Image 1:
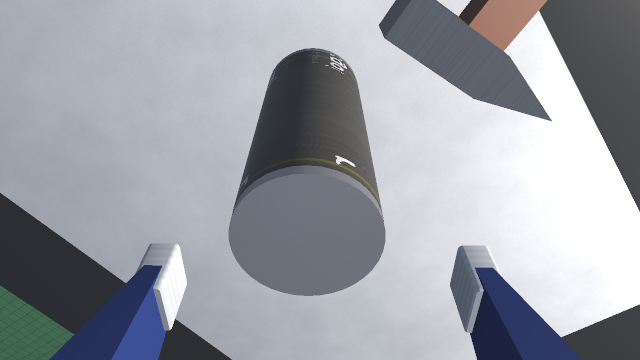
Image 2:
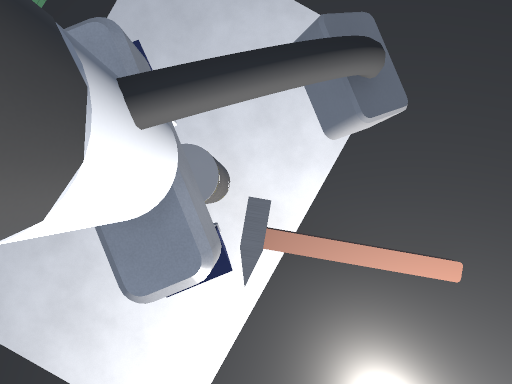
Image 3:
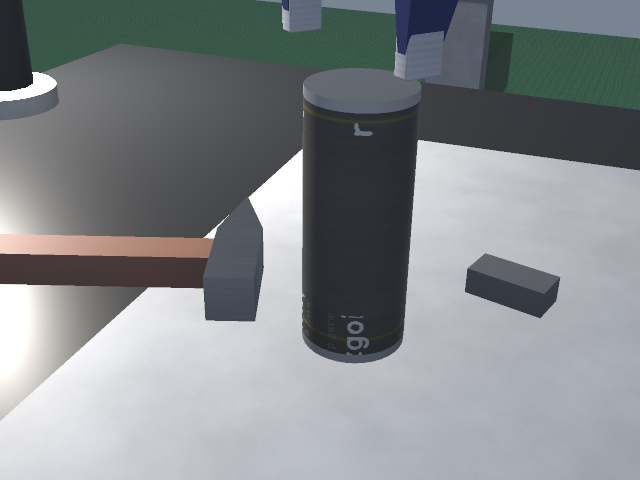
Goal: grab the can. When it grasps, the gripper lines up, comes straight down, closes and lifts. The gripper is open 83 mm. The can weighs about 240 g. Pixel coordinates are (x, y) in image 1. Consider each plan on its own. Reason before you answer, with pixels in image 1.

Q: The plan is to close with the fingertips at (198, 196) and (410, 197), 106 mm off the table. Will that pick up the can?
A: Way in: clear.
The fingers overlap it by 28 mm from their tips.
Width at the pads: 52 mm
Once gripped, the pads press on it head-on.
Weight: about 240 g
Center of mass: (311, 146), 2 mm horizontally from the middle of where it's gripped
The pads can hold that.
Answer: Yes

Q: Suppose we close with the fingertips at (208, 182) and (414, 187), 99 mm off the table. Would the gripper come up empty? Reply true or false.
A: Way in: clear.
The fingers overlap it by 35 mm from their tips.
Width at the pads: 52 mm
Once gripped, the pads press on it head-on.
Weight: about 240 g
Center of mass: (311, 146), 1 mm horizontally from the middle of where it's gripped
The pads can hold that.
Answer: false

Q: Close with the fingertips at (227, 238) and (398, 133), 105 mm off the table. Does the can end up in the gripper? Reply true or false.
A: Way in: clear.
The fingers overlap it by 29 mm from their tips.
Width at the pads: 52 mm
Once gripped, the pads press on it head-on.
Weight: about 240 g
Center of mass: (311, 146), 2 mm horizontally from the middle of where it's gripped
The pads can hold that.
Answer: true

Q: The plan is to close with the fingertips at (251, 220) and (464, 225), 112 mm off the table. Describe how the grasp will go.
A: Way in: a finger hits the can at (242, 267).
Answer: A finger hits the can on the way in.

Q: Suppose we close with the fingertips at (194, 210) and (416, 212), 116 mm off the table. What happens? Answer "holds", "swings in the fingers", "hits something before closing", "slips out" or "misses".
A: Way in: clear.
The fingers overlap it by 18 mm from their tips.
Width at the pads: 52 mm
Once gripped, the pads press on it head-on.
Weight: about 240 g
Center of mass: (311, 146), 1 mm horizontally from the middle of where it's gripped
The pads can hold that.
Answer: holds

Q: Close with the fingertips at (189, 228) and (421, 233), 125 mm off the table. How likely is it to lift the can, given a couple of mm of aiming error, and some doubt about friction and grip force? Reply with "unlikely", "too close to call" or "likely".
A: Way in: clear.
The fingers overlap it by 9 mm from their tips.
Width at the pads: 52 mm
Once gripped, the pads press on it head-on.
Weight: about 240 g
Center of mass: (311, 146), 3 mm horizontally from the middle of where it's gripped
The pads can hold that.
Answer: likely

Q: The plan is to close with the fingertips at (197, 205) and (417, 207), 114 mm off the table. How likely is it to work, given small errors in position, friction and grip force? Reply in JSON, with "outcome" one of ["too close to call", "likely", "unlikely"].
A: Way in: clear.
The fingers overlap it by 20 mm from their tips.
Width at the pads: 52 mm
Once gripped, the pads press on it head-on.
Weight: about 240 g
Center of mass: (311, 146), 1 mm horizontally from the middle of where it's gripped
The pads can hold that.
Answer: {"outcome": "likely"}
